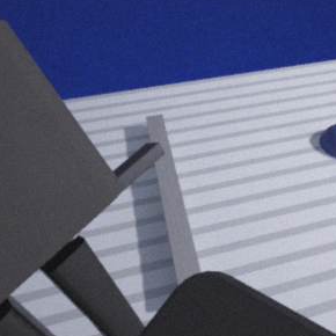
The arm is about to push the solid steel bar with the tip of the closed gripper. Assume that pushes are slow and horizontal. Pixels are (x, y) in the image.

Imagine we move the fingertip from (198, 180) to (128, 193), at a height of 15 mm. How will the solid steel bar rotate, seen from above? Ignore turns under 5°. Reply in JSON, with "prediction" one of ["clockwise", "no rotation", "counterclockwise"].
{"prediction": "counterclockwise"}
